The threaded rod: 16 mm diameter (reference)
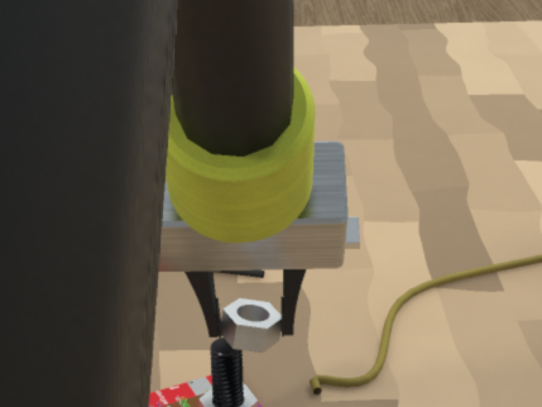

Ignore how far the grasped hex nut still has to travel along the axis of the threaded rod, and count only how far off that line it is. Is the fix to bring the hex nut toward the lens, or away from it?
Toward the lens, 2.4 mm.
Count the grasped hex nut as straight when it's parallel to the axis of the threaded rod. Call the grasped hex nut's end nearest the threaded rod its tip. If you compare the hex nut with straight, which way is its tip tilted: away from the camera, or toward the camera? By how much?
Toward the camera, 2 degrees
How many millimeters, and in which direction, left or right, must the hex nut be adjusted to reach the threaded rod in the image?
11.5 mm, left
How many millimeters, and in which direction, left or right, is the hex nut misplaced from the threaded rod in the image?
11.5 mm, right
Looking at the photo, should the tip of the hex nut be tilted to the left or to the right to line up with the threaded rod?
To the right.
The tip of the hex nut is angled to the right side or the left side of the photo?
It is angled to the left side.
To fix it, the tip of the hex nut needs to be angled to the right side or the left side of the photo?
It needs to be angled to the right side.
